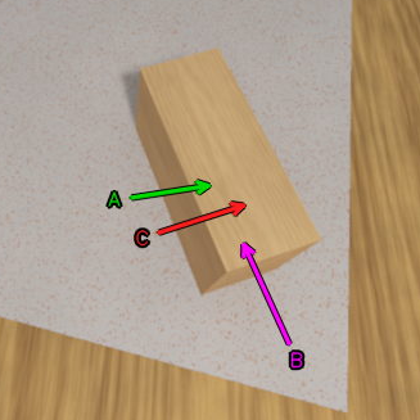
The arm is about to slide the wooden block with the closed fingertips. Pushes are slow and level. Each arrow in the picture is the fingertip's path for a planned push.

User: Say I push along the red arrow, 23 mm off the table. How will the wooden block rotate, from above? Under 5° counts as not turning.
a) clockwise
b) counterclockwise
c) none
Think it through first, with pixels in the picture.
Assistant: The push goes from (159, 232) to (243, 205).
In the picture, it goes mostly right.
The center of mass is at (209, 172). Projected to the push's height, it's at (204, 182).
The push's line passes below the center of mass.
Pushing right, below the center of mass, turns it counterclockwise.
Answer: b
